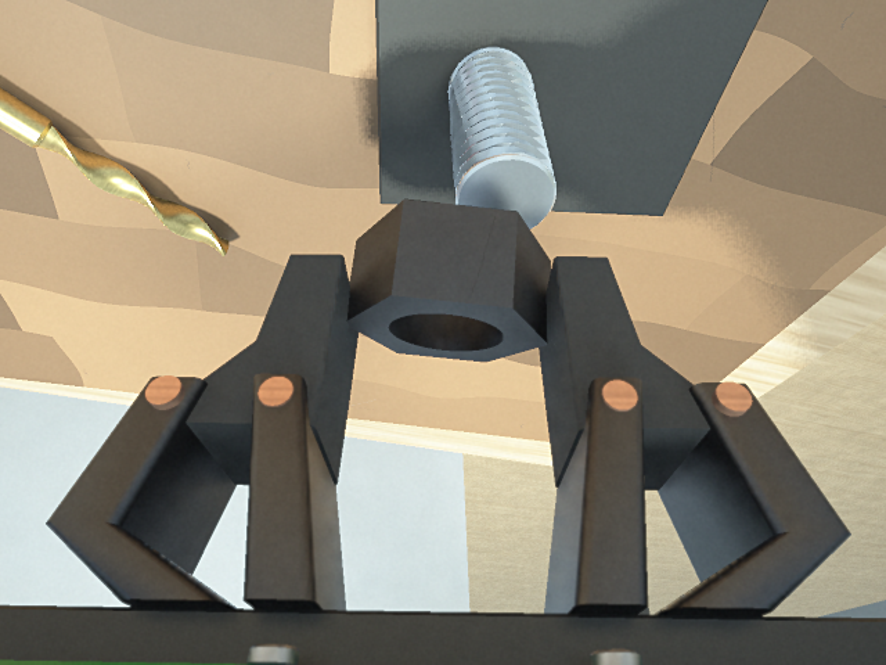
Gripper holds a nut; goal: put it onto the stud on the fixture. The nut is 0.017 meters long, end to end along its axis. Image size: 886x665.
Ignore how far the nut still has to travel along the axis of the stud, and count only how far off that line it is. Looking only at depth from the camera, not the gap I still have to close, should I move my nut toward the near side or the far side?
Toward the near side.
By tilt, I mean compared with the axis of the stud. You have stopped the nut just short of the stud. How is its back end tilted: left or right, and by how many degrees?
Left, 8.6°
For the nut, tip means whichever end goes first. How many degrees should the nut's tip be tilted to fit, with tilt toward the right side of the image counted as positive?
-8.6°
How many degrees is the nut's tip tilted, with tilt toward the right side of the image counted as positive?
8.6°
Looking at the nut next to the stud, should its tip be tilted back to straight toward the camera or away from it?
Its tip should be tilted back away from the camera.
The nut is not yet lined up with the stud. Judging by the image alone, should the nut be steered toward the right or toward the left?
Toward the right
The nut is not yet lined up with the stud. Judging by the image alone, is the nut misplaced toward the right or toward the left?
Toward the left
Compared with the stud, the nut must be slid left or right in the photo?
Right
